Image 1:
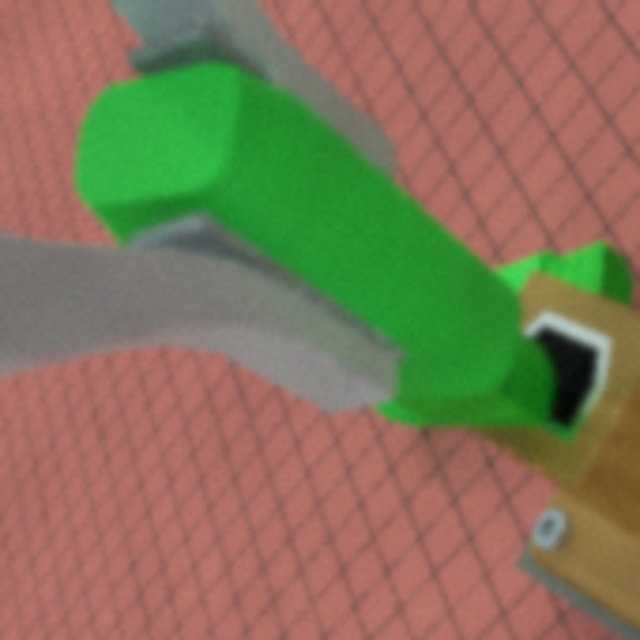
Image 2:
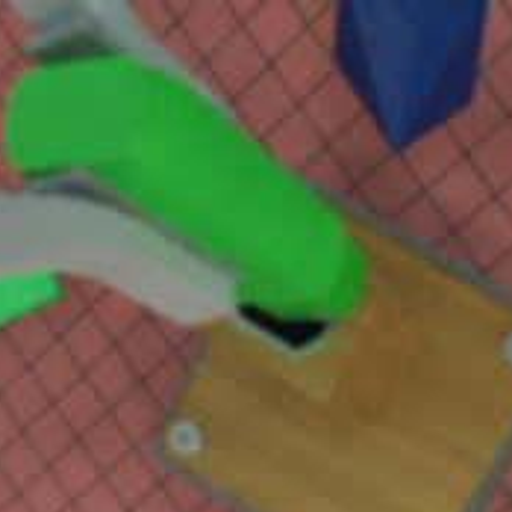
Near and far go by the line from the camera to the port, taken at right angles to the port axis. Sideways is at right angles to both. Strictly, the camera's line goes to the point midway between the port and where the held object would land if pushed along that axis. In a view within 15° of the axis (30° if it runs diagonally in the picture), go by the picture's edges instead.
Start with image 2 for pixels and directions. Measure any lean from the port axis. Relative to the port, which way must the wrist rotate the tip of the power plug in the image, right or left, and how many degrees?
Left, 12 degrees

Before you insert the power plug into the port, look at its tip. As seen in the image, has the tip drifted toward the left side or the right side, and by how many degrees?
The right side, 12 degrees

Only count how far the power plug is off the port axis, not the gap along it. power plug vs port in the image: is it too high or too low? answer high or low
high

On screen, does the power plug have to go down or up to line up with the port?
Down

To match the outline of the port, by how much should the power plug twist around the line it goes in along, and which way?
Clockwise, 24°.

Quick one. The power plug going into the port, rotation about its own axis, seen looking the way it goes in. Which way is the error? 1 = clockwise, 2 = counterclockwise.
2

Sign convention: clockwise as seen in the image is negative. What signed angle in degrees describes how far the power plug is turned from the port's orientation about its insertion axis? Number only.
24

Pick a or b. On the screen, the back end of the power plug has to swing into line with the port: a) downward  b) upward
a

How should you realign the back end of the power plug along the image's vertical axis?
Tilt it down

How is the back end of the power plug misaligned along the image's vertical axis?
Tilted up

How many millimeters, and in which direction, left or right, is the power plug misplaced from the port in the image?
6 mm, right

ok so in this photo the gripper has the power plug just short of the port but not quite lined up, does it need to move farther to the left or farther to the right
farther to the left

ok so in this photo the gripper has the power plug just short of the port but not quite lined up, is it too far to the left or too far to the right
too far to the right
